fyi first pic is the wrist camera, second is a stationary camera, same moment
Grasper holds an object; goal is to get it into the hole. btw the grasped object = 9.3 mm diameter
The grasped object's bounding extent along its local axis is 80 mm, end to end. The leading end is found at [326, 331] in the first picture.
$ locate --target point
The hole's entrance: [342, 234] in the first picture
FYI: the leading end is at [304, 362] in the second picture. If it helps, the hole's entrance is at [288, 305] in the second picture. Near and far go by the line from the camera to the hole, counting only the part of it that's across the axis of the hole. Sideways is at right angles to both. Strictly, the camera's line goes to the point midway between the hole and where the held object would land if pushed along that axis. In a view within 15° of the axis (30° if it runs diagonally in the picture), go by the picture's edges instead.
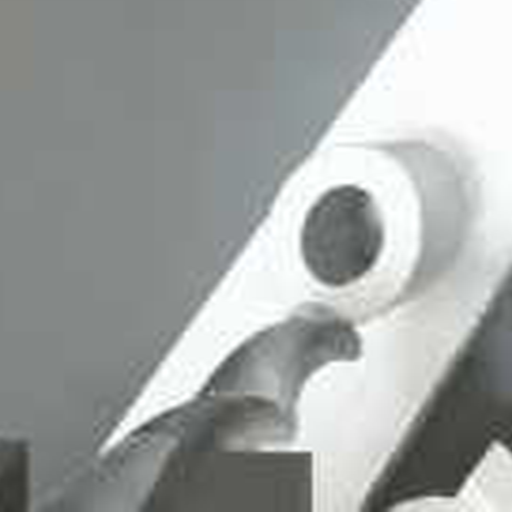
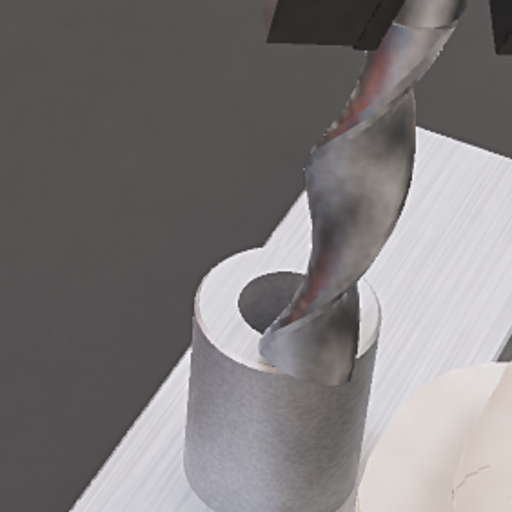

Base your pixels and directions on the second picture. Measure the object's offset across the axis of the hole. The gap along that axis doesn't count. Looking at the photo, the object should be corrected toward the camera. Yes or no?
No
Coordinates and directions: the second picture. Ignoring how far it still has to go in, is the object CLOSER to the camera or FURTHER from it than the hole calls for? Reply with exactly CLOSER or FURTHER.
CLOSER
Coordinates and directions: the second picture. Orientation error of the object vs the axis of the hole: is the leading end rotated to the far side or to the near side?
far side
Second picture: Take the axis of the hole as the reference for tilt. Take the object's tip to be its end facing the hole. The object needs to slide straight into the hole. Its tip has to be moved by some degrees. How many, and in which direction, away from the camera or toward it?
3.1 degrees, toward the camera.
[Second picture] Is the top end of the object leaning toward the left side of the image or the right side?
Right side
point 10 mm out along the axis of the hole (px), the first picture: [309, 243]
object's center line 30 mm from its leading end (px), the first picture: [222, 434]
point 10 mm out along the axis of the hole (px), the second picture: [297, 228]
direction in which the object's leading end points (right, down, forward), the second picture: [-0.17, 0.69, 0.70]
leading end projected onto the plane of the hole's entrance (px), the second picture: [303, 370]
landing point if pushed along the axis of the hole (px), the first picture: [330, 329]
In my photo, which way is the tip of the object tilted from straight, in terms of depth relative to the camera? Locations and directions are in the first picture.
Away from the camera
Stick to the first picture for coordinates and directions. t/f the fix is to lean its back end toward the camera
false
